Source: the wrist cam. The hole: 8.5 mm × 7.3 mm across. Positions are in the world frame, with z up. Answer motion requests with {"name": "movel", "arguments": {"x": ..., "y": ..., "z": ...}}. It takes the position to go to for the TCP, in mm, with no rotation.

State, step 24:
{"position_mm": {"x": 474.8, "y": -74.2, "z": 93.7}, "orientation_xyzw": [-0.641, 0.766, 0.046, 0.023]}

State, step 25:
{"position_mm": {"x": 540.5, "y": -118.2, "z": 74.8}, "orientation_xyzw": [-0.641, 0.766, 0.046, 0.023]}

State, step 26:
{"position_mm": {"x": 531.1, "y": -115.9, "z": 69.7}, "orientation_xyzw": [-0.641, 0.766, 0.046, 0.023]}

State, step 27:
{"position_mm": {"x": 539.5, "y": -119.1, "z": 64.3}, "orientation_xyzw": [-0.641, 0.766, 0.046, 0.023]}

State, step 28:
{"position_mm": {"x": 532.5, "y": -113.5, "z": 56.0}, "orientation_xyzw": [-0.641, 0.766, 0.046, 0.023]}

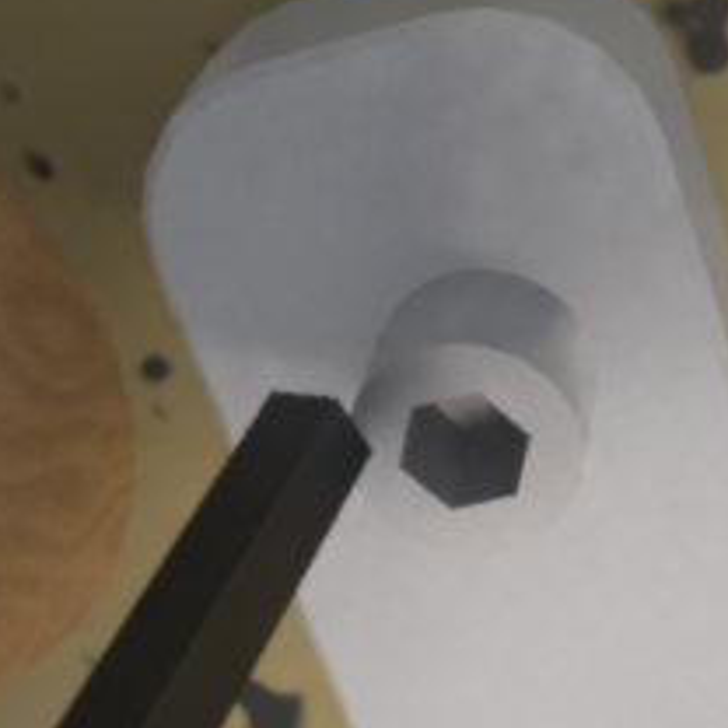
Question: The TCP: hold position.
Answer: {"name": "movel", "arguments": {"x": 532.5, "y": -113.5, "z": 56.0}}
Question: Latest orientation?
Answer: [-0.641, 0.766, 0.046, 0.023]
